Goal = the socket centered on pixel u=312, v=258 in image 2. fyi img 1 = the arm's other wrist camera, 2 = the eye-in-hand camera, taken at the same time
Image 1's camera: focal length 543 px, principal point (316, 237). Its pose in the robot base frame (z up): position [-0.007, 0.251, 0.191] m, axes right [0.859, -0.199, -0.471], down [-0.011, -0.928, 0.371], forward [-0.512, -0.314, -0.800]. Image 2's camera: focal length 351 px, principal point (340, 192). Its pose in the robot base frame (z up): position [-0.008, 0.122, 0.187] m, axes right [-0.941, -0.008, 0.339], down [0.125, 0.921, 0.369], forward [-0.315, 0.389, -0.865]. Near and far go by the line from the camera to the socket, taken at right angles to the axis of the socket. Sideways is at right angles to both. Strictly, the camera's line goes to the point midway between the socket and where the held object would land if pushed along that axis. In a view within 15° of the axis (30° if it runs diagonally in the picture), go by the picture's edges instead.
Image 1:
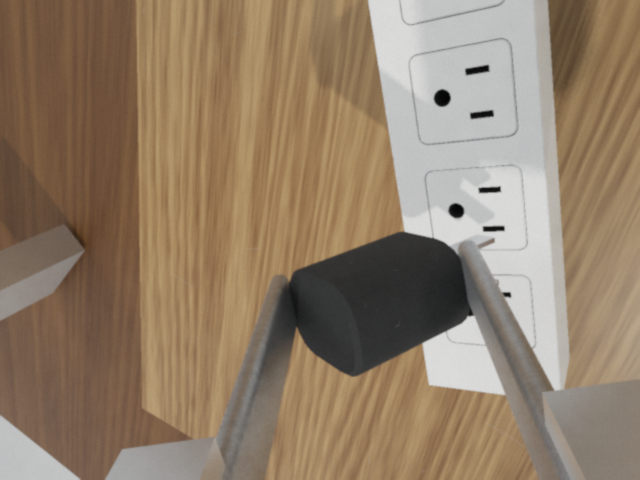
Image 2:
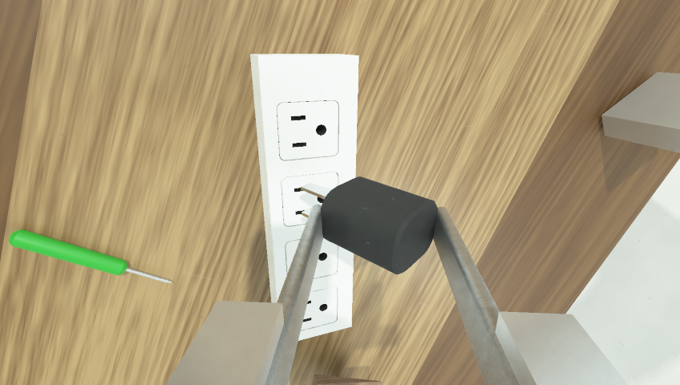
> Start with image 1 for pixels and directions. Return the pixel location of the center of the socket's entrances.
(461, 95)
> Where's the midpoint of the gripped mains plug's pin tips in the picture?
(475, 255)
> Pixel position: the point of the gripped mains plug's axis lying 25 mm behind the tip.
(410, 283)
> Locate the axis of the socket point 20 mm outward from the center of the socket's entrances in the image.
(442, 107)
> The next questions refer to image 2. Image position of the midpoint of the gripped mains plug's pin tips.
(313, 194)
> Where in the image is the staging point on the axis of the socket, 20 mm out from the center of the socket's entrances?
(323, 279)
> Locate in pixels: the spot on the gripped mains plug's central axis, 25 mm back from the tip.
(355, 212)
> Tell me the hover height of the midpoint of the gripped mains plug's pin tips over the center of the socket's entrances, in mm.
15
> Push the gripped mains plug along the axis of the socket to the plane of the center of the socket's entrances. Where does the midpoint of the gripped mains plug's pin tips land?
(305, 183)
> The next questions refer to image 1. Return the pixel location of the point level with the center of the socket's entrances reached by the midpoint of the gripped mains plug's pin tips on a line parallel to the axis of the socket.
(486, 237)
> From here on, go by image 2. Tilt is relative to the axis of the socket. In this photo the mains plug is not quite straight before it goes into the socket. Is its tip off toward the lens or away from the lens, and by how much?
Toward the lens, 15.8°
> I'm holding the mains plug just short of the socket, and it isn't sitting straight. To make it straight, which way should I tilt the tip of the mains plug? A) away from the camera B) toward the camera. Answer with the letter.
A
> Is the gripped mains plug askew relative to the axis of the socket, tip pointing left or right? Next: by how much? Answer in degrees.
25.9° left
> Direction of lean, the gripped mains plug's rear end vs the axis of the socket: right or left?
Right
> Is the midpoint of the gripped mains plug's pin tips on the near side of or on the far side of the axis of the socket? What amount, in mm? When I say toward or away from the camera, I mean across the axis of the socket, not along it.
42 mm to the near side
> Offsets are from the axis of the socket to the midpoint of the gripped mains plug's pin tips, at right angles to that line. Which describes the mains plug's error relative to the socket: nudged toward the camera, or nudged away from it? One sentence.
It's nudged toward the camera.
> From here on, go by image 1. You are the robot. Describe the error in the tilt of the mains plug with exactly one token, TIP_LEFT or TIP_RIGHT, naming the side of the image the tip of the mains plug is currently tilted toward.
TIP_RIGHT
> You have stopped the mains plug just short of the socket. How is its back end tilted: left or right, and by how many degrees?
Left, 29.7°
